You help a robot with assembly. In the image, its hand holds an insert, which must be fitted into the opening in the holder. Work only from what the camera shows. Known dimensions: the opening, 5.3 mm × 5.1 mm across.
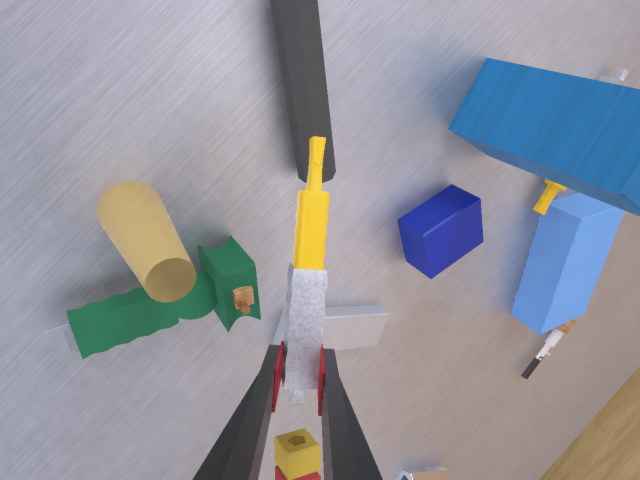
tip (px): [296, 402]
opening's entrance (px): [296, 440]
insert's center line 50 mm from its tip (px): [309, 236]
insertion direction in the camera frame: [0.01, 0.99, 0.16]
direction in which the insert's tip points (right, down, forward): [-0.08, 0.99, 0.07]
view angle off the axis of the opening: 58°
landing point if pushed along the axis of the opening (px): [297, 421]
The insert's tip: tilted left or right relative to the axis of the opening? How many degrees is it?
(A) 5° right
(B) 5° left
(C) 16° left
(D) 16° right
B
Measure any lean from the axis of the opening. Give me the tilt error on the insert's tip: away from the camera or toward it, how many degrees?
Toward the camera, 5°
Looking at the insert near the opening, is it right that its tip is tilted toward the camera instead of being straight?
Yes
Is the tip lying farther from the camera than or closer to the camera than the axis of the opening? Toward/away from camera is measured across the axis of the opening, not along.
farther
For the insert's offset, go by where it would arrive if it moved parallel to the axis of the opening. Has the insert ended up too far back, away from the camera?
Yes
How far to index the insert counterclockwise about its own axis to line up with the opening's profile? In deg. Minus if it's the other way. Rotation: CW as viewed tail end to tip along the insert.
18
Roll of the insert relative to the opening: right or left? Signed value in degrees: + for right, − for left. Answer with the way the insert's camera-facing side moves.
-18
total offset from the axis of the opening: 10 mm
